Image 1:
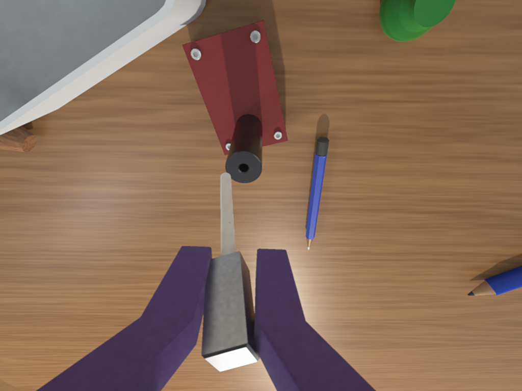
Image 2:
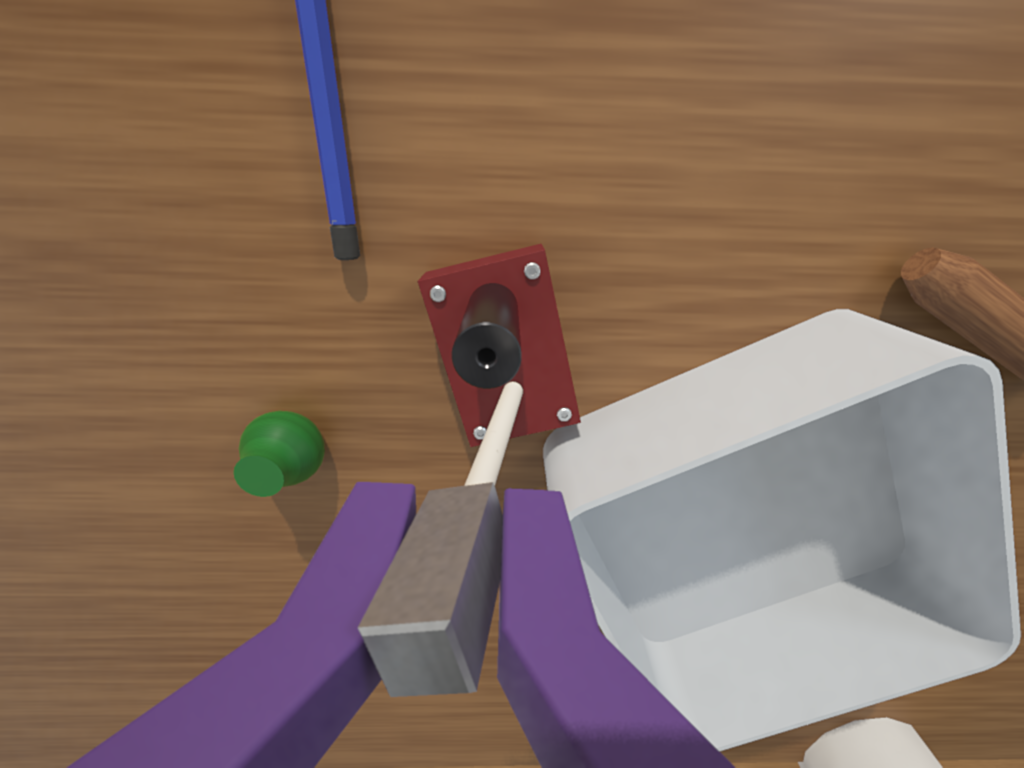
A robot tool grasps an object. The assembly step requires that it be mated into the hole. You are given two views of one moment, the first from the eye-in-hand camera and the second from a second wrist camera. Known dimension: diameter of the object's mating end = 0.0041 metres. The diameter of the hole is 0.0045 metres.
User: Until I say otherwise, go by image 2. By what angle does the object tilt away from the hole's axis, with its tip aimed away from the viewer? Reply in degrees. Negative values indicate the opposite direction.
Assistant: 0
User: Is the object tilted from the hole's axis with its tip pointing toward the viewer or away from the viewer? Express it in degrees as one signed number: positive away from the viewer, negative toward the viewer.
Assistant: 0
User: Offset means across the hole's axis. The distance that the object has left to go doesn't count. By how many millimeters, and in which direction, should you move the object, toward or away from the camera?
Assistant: 3.0 mm toward the camera
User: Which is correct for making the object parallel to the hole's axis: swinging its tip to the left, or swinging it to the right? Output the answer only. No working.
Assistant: Left
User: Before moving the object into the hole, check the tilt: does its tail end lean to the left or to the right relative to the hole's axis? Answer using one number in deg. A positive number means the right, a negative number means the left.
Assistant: -8
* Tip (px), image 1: (225, 177)
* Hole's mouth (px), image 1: (243, 168)
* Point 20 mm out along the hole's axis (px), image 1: (240, 194)
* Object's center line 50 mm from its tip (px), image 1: (229, 290)
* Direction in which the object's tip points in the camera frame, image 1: [-0.15, -0.60, 0.78]
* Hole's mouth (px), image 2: (486, 357)
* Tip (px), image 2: (513, 391)
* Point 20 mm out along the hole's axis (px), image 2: (482, 390)
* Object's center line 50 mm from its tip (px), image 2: (456, 551)
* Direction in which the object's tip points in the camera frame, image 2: [0.11, -0.37, 0.92]
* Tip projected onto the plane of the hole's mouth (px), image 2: (512, 370)
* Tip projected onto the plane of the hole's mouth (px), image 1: (229, 161)
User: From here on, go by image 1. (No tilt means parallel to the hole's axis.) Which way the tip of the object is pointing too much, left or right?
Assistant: It points too much to the left.
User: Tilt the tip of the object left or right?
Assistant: Right
